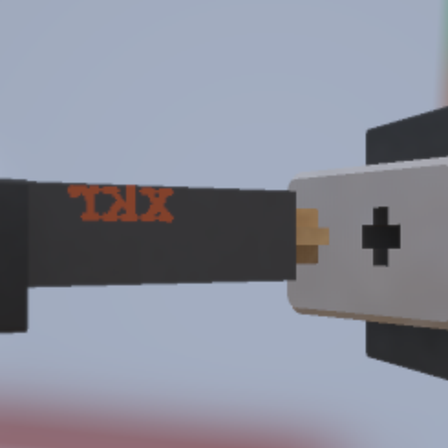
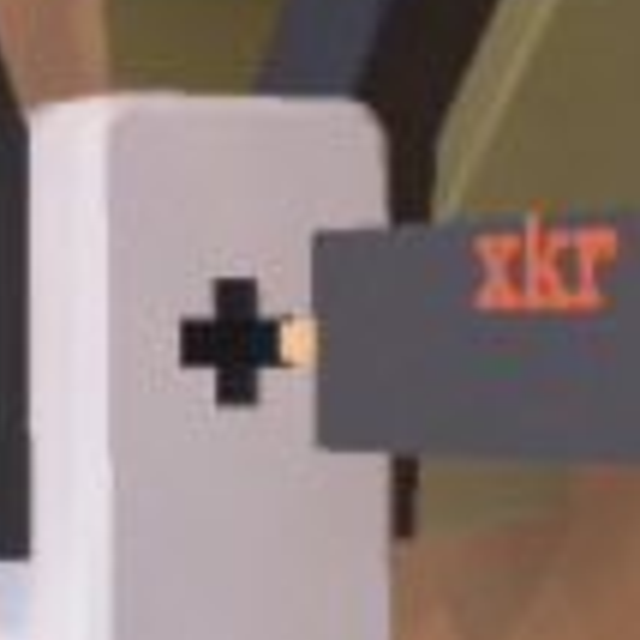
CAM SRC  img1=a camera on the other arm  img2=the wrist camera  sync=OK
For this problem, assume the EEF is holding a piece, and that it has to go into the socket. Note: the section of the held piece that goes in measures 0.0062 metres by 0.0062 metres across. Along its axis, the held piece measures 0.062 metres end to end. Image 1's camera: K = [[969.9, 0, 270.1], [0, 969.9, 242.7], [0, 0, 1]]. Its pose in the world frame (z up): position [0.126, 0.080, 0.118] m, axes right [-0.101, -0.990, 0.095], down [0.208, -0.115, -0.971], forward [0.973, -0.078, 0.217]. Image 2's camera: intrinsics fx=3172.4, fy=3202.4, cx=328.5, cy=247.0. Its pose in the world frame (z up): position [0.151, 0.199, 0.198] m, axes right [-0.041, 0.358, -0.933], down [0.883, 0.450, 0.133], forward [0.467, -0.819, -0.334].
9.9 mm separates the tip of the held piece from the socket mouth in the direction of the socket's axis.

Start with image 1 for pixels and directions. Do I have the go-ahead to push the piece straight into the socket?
Yes. It's lined up and straight, so guide it straight in.
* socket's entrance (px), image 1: x=380, y=236
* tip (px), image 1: x=313, y=236
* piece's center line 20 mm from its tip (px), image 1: x=155, y=235
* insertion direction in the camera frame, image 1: [0.84, 0.00, 0.55]
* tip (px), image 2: x=330, y=340
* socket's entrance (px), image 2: x=236, y=342
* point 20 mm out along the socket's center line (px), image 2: x=436, y=339
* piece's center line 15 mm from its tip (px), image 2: x=492, y=338
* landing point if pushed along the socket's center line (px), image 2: x=236, y=342
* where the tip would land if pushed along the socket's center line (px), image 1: x=380, y=236
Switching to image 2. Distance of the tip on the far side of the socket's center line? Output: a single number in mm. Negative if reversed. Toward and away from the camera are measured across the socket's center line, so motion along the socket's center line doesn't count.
0
